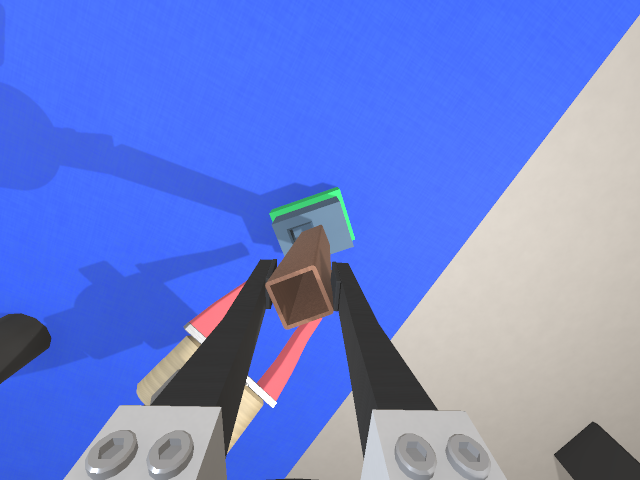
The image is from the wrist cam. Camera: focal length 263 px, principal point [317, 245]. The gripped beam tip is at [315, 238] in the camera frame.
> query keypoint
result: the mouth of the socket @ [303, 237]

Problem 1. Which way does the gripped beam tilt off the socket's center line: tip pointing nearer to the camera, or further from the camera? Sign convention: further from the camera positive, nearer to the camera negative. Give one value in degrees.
+8

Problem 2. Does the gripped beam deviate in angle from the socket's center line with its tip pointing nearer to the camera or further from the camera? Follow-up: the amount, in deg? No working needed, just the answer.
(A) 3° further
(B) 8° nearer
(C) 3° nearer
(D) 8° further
D

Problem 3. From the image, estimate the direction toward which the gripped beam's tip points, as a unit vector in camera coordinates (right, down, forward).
[0.03, -0.18, 0.98]

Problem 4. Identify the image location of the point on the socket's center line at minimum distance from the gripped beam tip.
[303, 241]

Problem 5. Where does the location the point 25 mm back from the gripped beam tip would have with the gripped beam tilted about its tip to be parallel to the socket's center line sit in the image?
[316, 248]

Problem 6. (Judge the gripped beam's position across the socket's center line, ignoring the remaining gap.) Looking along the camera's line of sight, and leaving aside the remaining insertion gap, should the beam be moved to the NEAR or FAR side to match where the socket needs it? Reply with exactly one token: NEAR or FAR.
FAR

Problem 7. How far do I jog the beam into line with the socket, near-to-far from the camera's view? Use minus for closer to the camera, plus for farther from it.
+2.6 mm

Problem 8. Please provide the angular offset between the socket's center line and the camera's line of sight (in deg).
17

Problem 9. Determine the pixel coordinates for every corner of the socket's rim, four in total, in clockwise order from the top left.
[289, 230], [310, 223], [317, 243], [297, 250]

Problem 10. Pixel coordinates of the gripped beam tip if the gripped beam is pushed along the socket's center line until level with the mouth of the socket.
[315, 234]

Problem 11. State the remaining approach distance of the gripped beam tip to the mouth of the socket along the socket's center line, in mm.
Can't tell exactly from this far: roughly 0 to 16 mm. A closer look would help.

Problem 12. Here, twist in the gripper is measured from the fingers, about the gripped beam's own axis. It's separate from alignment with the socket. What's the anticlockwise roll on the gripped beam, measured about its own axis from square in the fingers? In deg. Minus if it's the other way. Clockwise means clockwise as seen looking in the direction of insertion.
+25

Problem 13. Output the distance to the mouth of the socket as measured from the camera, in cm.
24.3 cm

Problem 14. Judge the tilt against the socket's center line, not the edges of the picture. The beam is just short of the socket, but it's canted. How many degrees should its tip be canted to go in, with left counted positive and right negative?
+4°

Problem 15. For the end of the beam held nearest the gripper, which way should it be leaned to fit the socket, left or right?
right

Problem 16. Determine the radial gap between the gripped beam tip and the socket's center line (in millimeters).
10.9
